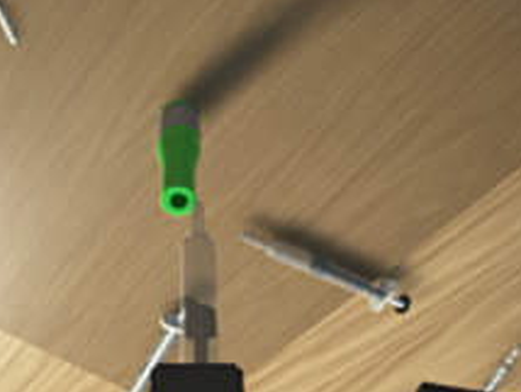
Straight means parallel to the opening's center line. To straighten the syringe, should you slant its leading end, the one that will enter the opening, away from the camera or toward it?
away
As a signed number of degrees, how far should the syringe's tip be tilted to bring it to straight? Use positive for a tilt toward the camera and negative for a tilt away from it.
-10°
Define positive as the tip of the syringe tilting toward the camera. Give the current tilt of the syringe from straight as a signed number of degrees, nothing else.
10
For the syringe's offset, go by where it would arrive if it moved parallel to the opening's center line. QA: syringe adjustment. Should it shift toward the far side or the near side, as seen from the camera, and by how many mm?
Near side, 1.5 mm
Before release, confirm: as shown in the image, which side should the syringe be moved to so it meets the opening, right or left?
Left
